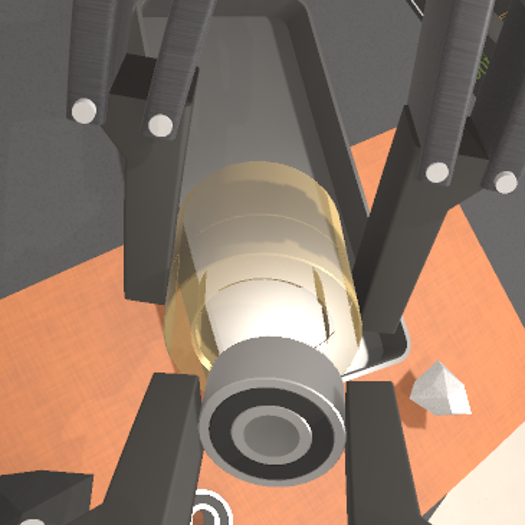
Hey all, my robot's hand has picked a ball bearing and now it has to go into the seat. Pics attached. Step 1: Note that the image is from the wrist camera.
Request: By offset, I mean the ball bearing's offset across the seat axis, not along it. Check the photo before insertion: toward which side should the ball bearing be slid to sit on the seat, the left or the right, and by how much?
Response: The left, 1.8 mm

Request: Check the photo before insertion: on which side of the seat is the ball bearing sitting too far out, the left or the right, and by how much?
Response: The right, 1.8 mm

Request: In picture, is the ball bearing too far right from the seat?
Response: Yes

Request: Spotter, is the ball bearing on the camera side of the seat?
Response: No

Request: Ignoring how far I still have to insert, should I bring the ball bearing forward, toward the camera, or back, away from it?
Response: I should bring it forward.

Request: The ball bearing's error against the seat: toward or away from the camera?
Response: Away

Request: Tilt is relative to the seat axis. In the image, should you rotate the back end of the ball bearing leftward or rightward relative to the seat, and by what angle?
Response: Rightward, 7°

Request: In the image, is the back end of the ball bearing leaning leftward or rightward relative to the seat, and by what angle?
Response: Leftward, 7°

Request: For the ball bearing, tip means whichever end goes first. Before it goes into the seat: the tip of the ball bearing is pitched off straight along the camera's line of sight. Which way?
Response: Away from the lens
